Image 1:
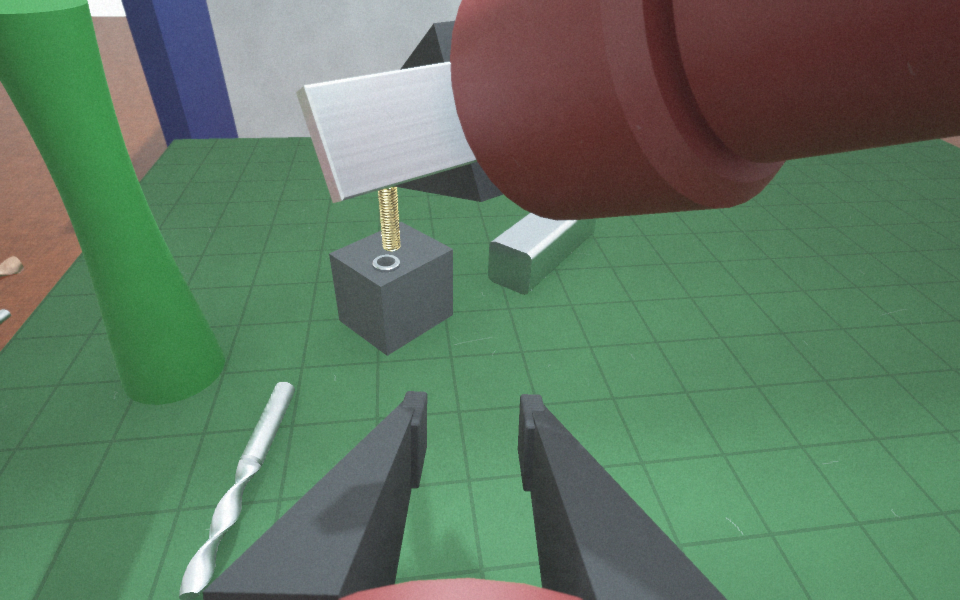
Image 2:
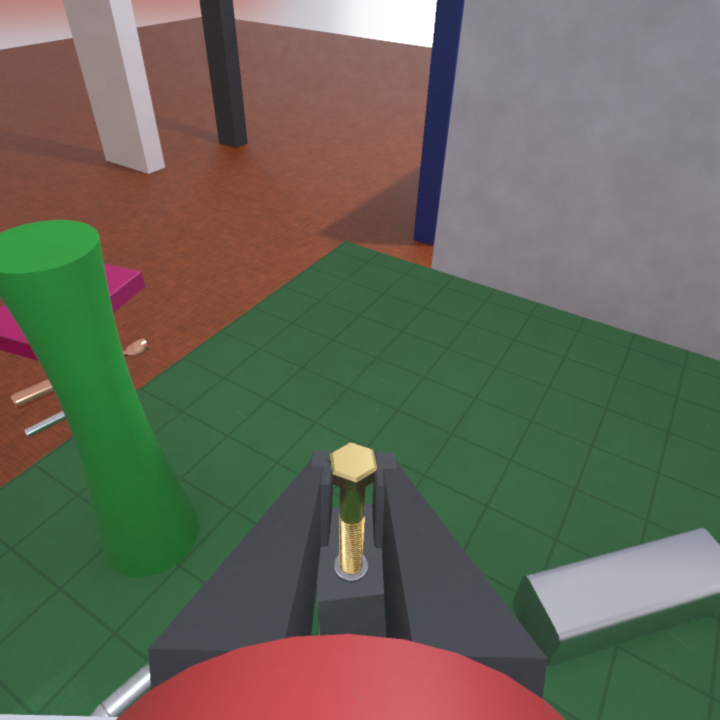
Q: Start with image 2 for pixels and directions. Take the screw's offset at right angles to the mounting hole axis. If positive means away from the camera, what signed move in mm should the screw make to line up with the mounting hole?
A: +6.5 mm
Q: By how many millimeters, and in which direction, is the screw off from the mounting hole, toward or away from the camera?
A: 6.5 mm toward the camera
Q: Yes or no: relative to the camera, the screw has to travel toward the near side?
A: No
